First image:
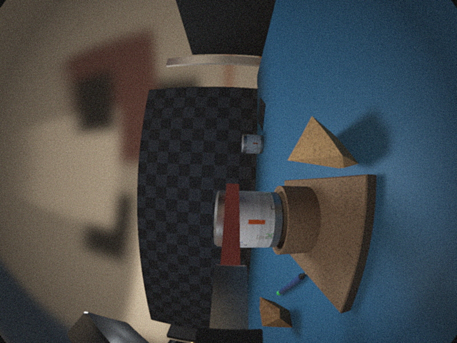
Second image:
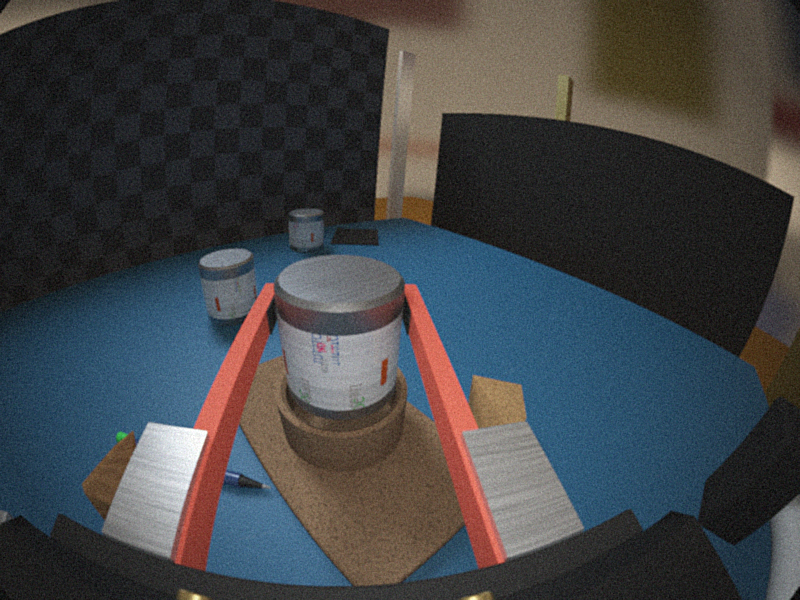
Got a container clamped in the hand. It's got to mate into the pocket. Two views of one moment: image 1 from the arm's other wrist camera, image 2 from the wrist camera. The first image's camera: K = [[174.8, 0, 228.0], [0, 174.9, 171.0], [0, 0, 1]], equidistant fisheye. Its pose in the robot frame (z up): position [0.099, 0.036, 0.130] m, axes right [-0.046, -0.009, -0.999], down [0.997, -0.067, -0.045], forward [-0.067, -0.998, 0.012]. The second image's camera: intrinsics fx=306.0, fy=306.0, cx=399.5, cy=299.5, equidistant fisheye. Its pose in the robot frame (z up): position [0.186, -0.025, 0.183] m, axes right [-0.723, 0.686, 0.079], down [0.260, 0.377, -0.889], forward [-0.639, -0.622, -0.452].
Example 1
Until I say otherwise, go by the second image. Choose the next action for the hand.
It's lined up and straight, so slide it straight in.
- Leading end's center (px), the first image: (276, 219)
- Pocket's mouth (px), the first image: (277, 220)
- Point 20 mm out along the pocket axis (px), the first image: (255, 220)
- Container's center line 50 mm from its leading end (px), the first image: (219, 218)
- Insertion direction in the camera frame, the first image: [1.00, 0.05, -0.01]
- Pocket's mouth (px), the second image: (340, 384)
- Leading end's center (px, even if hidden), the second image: (342, 382)
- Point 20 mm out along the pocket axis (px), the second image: (339, 349)
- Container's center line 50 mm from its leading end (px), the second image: (339, 281)
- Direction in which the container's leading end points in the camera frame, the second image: [-0.08, 0.89, 0.45]
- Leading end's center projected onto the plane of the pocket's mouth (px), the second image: (342, 384)
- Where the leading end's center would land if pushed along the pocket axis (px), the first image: (277, 219)

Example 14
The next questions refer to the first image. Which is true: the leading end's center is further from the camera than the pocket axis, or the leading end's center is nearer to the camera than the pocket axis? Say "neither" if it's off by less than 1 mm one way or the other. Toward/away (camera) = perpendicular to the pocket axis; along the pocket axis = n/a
neither

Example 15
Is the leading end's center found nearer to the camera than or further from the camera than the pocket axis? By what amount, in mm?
0 mm
